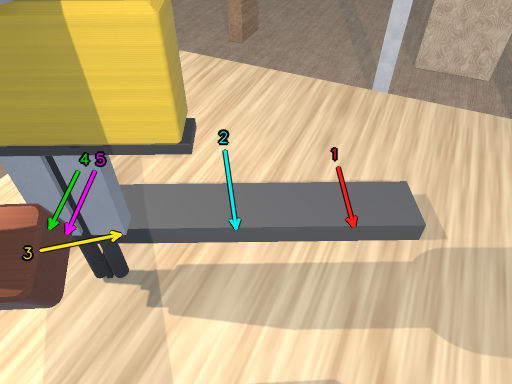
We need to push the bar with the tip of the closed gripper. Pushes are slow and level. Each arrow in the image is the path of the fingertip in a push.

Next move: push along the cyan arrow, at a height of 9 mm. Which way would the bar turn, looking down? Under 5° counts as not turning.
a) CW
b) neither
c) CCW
b
